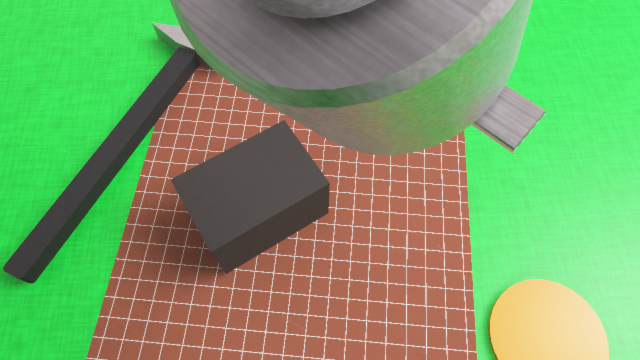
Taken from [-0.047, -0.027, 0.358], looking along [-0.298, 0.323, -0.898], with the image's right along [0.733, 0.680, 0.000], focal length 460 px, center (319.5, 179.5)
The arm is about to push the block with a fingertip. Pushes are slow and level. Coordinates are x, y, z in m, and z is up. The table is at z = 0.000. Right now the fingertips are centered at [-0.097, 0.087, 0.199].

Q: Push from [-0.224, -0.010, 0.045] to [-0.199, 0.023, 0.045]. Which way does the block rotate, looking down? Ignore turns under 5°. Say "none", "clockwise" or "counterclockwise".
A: none
